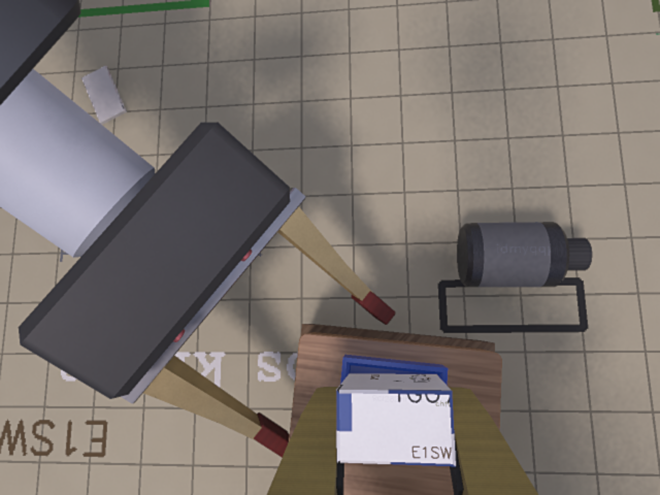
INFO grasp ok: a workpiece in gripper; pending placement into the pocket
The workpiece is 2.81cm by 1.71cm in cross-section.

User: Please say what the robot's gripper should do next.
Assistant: Tilt the workpiece's tail end 2° right, pivoting on its leading end. Twist it 6° clockwise, as seen from its tail end. Move the workpiece 1 mm down in the image. Then guide it straight in.

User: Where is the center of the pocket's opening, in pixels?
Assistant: [392, 400]

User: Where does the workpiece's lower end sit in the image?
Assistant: [393, 400]

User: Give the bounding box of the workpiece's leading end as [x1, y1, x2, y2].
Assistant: [352, 375, 436, 427]

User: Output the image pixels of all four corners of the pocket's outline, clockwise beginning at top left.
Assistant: [349, 365], [439, 375], [436, 436], [344, 425]

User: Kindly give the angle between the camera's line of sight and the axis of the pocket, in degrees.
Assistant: 10°

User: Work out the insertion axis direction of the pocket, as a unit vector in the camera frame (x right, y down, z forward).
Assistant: [0.10, 0.16, 0.98]

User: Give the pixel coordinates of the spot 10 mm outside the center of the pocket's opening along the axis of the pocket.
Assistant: [393, 405]

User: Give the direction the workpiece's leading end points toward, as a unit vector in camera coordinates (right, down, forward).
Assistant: [0.13, 0.17, 0.98]

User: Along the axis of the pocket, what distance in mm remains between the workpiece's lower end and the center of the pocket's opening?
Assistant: Hard to tell when looking along the axis: probably 0 to 13 mm. A side view would settle it.

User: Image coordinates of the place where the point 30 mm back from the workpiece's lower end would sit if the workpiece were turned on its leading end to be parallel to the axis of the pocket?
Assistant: [398, 421]

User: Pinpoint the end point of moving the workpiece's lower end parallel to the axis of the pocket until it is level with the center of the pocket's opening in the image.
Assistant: [391, 396]
